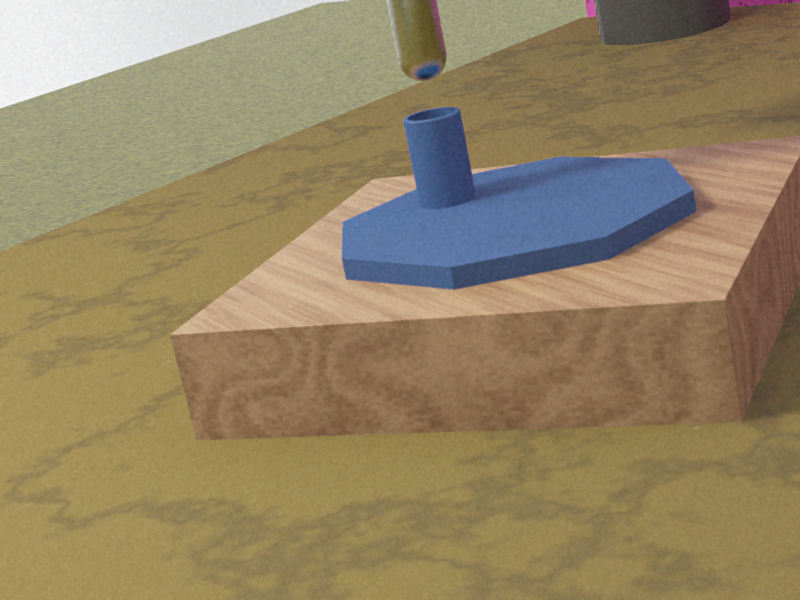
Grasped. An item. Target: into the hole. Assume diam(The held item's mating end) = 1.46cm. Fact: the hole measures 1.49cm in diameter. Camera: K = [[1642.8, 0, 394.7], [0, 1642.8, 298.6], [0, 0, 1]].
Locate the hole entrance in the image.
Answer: (431, 114)
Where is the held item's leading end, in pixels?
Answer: (426, 80)
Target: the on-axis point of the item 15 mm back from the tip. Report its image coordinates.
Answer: (417, 31)
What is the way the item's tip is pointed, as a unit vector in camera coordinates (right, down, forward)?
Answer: [0.19, 0.94, 0.29]
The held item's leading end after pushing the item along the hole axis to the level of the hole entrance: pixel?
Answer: (433, 113)
